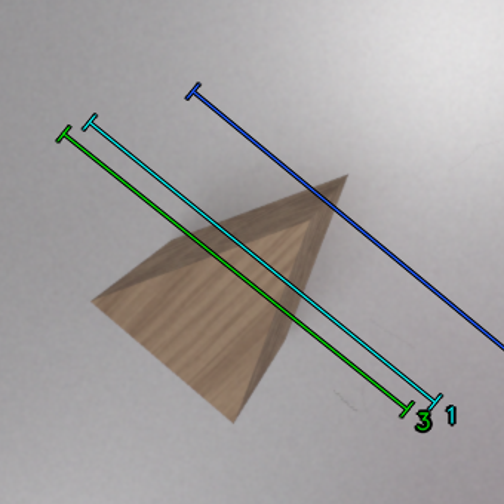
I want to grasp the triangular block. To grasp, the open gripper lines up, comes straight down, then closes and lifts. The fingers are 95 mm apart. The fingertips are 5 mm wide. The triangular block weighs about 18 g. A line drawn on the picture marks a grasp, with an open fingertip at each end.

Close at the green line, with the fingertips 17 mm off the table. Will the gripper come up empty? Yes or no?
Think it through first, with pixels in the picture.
Open fingertips: (63, 133) and (407, 409)
Way in: clear.
The fingers overlap it by 22 mm from their tips.
Width at the pads: 26 mm
Once gripped, the pads press on it about 25° from head-on.
Weight: about 18 g
Center of mass: (242, 281), 1 mm horizontally from the middle of where it's gripped
The pads can hold that.
Answer: No
